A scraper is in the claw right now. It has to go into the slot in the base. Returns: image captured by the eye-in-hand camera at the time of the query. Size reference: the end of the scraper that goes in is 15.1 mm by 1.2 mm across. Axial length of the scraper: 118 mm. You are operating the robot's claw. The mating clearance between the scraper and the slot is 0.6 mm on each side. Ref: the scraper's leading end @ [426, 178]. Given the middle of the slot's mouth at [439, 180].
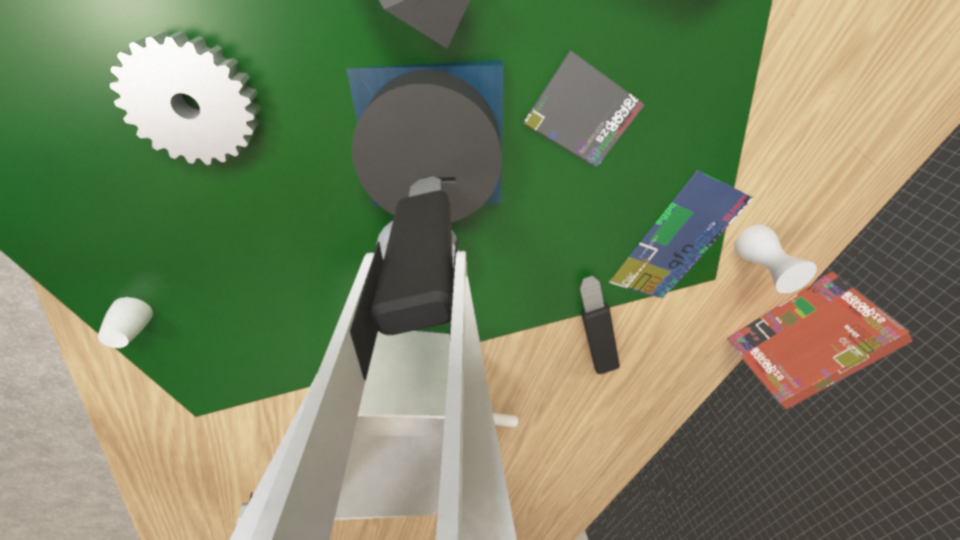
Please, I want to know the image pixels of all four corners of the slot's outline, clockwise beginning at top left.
[424, 178], [455, 177], [455, 181], [424, 182]
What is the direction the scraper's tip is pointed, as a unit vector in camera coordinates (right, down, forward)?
[-0.08, -0.50, 0.86]
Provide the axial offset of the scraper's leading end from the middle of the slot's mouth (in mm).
4.5 mm
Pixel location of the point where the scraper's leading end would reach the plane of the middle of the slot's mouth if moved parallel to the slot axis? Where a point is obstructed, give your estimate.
[427, 174]
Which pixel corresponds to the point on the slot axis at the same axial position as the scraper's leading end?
[439, 184]
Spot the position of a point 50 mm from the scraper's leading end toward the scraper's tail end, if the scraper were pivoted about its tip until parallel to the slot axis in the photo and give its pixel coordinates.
[415, 233]
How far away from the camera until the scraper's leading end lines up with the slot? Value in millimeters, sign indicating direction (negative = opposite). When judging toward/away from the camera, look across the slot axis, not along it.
1.6
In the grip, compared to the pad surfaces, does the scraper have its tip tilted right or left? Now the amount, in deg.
left, 4°
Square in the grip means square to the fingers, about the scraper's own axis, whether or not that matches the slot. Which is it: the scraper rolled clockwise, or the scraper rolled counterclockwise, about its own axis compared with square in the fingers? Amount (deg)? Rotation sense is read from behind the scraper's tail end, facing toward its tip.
counterclockwise, 11°
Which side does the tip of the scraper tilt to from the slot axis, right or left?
left
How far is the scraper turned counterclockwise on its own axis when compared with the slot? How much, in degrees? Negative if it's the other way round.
11
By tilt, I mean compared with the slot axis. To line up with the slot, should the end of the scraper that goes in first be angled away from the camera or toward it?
toward
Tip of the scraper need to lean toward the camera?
Yes
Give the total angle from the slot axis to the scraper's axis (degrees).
9°
